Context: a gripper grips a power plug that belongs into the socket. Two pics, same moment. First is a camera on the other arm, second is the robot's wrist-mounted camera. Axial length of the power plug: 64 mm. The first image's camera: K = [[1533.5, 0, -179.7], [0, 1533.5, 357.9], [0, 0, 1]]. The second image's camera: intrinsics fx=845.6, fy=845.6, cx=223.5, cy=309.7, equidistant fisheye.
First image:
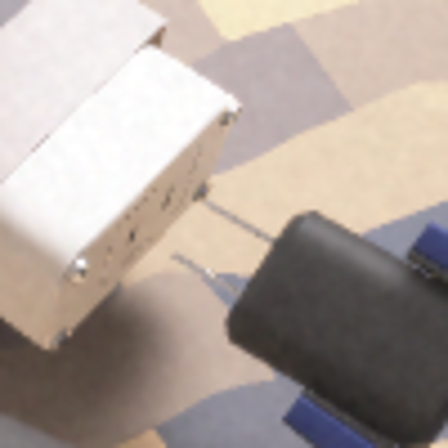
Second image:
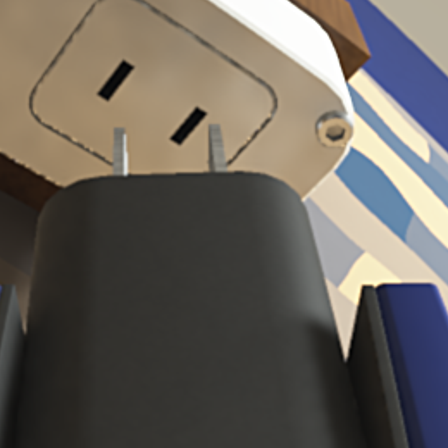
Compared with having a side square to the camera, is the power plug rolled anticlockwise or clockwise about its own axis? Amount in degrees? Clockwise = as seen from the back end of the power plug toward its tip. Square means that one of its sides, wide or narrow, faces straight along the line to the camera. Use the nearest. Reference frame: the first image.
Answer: Can't tell exactly from this view: somewhere between 4° clockwise and 27° anticlockwise. A closer look or another angle would help.
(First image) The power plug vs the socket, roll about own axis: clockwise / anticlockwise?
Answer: anticlockwise
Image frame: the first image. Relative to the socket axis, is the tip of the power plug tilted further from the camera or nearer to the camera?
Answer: nearer
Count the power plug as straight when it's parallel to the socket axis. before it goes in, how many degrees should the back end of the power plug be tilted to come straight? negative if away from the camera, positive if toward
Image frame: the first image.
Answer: +2°
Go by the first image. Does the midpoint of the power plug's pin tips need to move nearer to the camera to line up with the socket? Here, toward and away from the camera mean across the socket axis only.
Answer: yes
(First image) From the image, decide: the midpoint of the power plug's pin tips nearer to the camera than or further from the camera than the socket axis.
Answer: further
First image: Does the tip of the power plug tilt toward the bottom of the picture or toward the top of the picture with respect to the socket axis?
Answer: down
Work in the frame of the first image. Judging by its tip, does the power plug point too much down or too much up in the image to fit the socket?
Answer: down
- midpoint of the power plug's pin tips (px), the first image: (189, 228)
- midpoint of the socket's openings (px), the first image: (150, 215)
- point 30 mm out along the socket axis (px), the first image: (268, 296)
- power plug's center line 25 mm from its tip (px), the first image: (294, 290)
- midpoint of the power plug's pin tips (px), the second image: (167, 143)
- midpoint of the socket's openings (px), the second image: (152, 103)
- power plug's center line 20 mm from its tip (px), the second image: (173, 237)
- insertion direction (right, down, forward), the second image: [-0.02, -0.67, 0.74]
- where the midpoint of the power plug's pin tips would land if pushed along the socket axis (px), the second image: (168, 114)
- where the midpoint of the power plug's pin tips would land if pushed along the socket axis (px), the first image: (158, 207)
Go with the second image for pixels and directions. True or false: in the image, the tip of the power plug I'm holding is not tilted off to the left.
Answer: False
